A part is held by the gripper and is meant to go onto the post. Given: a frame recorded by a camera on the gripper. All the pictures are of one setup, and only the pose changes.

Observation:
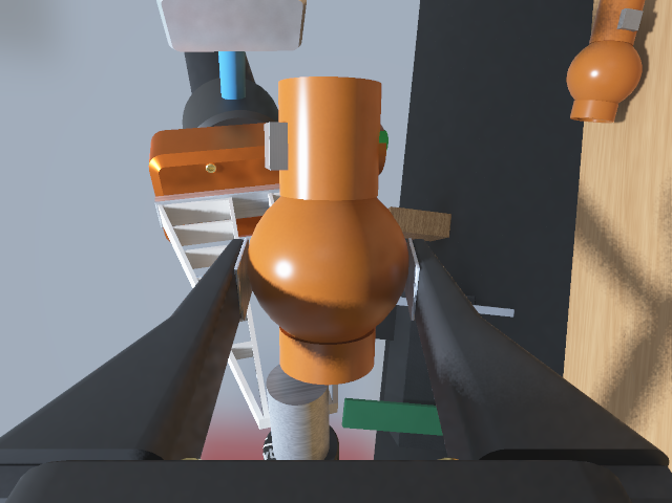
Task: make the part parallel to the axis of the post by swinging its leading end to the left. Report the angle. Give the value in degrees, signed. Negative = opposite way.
-2

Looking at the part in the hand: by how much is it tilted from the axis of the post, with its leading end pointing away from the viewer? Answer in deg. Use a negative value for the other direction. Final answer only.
-17

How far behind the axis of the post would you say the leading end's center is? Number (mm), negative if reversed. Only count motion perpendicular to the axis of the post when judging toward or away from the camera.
1.0

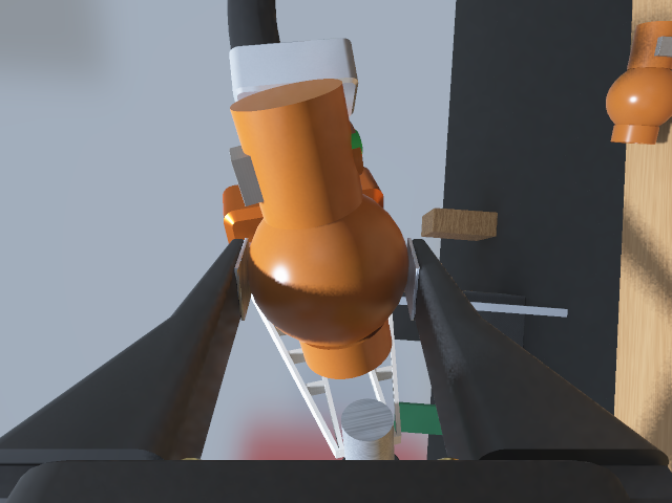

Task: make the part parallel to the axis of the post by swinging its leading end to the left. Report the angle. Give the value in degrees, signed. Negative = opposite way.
7

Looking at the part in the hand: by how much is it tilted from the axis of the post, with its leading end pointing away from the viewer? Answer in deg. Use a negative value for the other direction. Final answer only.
-1

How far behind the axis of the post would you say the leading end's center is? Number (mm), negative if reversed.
-2.2

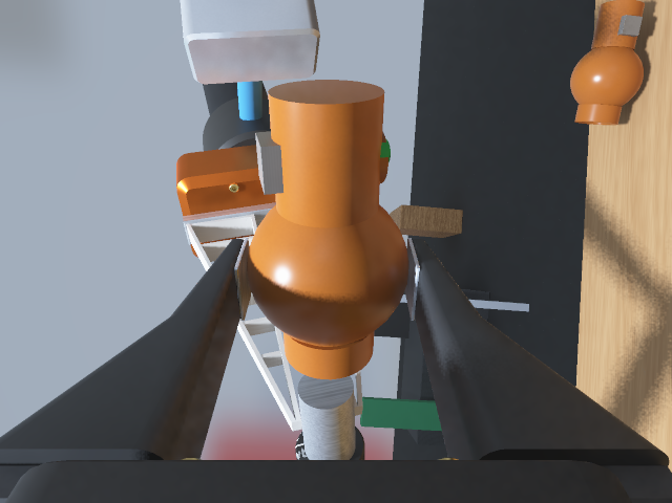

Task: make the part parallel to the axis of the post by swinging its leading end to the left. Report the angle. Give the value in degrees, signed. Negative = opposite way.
-2

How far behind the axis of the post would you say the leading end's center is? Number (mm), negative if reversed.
0.6

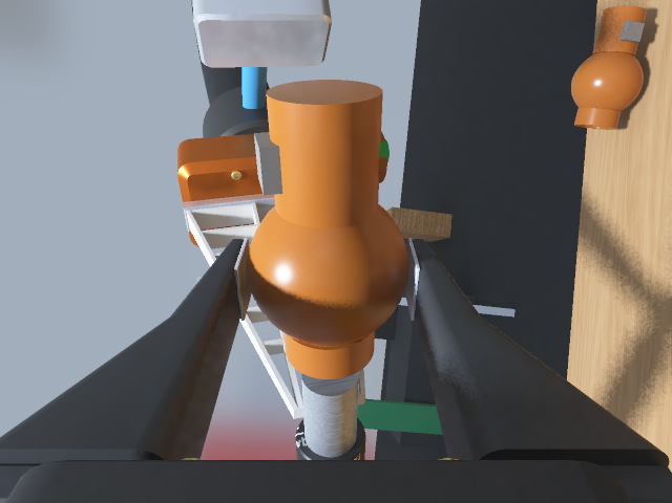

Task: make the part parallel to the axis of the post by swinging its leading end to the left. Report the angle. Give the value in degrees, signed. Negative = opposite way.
0

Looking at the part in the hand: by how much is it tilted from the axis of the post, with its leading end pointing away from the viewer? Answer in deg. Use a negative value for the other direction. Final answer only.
0

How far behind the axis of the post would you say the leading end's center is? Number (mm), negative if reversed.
0.0

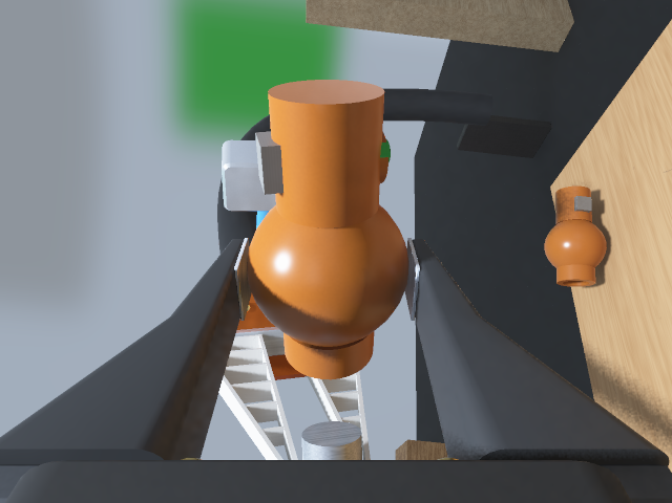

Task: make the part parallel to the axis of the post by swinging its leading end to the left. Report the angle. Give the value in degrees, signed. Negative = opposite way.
-1

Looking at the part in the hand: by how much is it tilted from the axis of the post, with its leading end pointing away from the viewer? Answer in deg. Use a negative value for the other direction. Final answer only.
29

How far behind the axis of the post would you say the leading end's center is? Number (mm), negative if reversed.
2.2

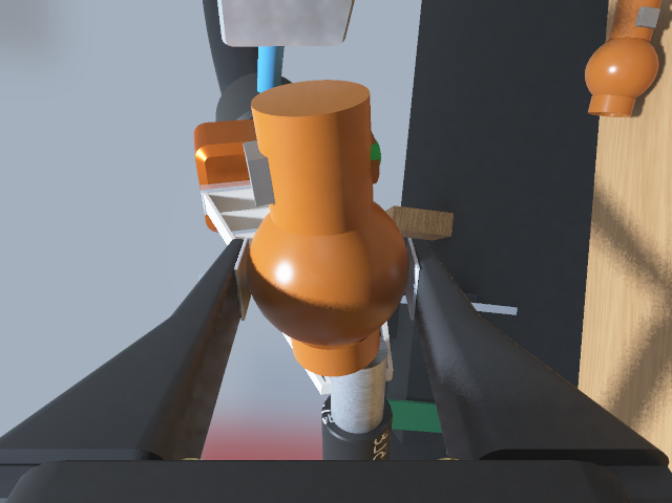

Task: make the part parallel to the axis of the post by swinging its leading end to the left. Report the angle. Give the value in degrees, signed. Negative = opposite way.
4

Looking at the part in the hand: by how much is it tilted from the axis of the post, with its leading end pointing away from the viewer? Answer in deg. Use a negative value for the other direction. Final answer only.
4

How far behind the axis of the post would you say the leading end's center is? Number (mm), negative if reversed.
-1.3
